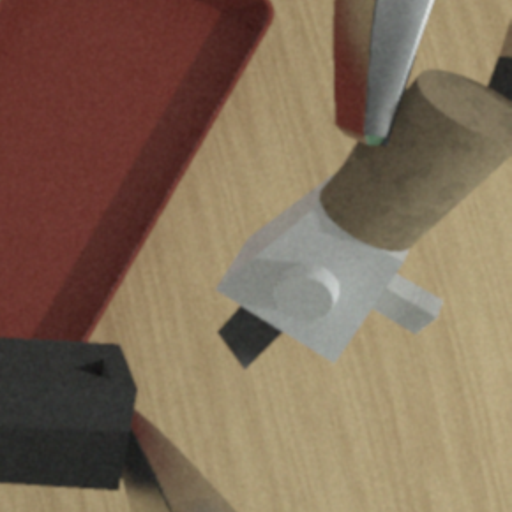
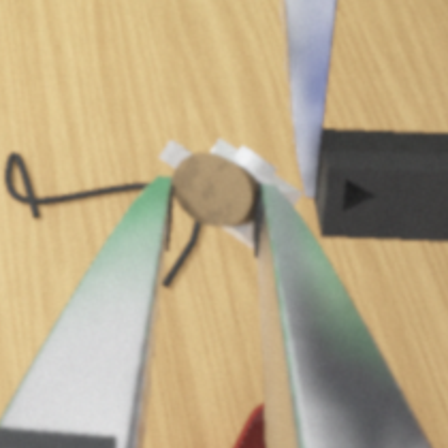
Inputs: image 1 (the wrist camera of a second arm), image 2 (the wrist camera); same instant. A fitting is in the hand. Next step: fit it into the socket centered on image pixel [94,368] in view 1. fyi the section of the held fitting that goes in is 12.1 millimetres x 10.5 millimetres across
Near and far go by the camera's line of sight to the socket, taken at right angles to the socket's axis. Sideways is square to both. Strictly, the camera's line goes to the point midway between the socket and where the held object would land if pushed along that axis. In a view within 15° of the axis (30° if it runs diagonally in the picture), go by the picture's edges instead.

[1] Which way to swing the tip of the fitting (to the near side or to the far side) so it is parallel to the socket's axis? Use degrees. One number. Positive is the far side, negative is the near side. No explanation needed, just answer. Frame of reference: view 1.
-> -26

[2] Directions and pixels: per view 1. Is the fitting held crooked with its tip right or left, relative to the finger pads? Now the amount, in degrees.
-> 11° left

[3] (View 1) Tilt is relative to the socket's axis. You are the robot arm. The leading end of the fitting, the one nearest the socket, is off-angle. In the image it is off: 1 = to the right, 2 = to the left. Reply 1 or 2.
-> 2

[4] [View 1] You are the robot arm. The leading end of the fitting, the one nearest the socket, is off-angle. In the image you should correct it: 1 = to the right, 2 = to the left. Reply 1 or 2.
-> 1

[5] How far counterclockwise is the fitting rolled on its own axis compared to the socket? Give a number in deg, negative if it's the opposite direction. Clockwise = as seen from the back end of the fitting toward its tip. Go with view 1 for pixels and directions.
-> -29

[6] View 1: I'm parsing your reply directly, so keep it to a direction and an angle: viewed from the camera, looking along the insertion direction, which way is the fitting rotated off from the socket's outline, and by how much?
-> clockwise 29°
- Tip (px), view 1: (240,347)
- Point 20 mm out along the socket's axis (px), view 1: (104,298)
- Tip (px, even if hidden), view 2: (249,198)
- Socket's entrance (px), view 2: (354,195)
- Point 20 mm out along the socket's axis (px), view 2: (364,226)
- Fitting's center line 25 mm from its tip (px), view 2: (239,195)
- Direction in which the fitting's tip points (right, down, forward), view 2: [0.19, 0.13, 0.97]
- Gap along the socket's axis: 9.7 mm
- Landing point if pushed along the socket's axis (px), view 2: (248,184)
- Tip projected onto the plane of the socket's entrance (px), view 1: (231,381)
